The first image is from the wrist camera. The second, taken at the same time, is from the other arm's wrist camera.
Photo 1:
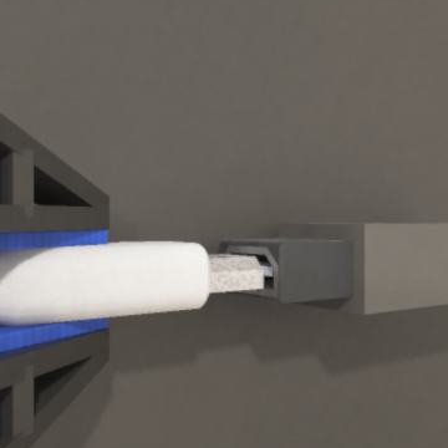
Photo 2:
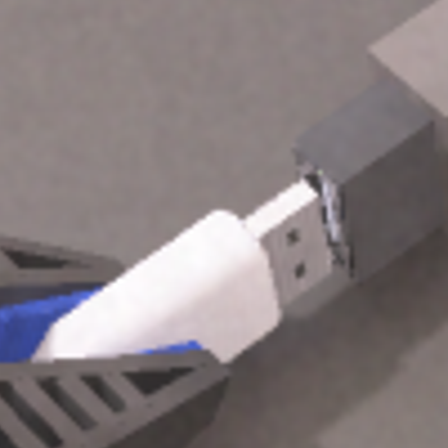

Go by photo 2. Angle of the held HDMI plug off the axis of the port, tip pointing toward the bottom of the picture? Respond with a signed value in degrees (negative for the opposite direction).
0
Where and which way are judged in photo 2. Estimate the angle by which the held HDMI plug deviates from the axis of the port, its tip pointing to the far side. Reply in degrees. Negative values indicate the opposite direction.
0
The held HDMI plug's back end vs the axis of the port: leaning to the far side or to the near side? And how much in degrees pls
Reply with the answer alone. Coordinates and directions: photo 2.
0 degrees
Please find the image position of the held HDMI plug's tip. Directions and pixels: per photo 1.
[239, 270]
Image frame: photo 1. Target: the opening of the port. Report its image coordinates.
[247, 269]
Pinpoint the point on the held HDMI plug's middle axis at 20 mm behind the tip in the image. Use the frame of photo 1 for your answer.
[104, 278]
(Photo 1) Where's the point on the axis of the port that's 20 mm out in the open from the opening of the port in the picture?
[115, 277]
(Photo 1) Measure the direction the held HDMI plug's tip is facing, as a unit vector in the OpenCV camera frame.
[0.72, 0.00, 0.69]
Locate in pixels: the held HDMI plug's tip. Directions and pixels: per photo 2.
[313, 221]
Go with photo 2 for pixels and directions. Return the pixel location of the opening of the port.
[324, 214]
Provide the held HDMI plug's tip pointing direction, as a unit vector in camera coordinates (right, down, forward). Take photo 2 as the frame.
[0.76, -0.53, 0.37]
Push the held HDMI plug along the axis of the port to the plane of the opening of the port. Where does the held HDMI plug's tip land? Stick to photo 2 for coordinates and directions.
[324, 214]
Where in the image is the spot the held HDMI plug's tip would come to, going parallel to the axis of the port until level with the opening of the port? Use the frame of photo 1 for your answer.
[247, 269]
